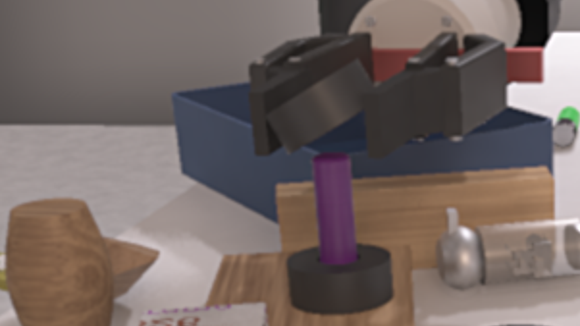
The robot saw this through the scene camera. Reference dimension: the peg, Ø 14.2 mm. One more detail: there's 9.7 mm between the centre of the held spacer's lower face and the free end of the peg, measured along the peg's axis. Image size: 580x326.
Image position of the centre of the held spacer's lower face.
x=334, y=126
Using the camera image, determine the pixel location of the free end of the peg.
x=330, y=155
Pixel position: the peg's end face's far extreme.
x=330, y=152
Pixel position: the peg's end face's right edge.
x=346, y=154
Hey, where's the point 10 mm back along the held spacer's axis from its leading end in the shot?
x=320, y=102
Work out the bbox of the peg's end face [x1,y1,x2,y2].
[313, 151, 346, 159]
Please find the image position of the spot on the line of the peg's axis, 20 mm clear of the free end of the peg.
x=325, y=101
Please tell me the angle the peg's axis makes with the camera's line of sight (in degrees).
77
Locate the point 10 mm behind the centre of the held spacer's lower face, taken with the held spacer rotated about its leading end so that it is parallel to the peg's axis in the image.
x=332, y=98
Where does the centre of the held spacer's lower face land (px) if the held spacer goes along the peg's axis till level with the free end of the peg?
x=336, y=152
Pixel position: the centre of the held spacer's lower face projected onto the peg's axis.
x=328, y=129
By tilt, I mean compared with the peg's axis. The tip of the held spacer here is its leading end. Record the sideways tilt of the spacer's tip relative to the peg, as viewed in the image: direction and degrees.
Right, 27°
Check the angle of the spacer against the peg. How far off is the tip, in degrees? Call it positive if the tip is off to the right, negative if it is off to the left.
+27°
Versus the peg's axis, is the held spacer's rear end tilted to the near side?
no
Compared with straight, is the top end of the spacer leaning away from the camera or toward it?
Away
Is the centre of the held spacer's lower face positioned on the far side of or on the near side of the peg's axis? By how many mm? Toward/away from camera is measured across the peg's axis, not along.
Unclear from this view: probably between 6.0 mm to the near side and 8.0 mm to the far side. A closer look or another angle would help.
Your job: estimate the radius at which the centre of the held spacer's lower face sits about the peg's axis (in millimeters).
5.5
